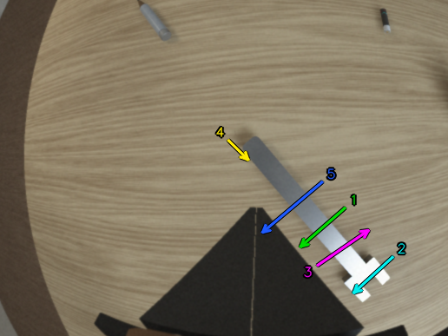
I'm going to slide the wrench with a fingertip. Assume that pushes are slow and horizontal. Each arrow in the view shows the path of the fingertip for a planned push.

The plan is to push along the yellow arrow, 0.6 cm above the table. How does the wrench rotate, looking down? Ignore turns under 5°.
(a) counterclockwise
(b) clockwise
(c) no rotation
c
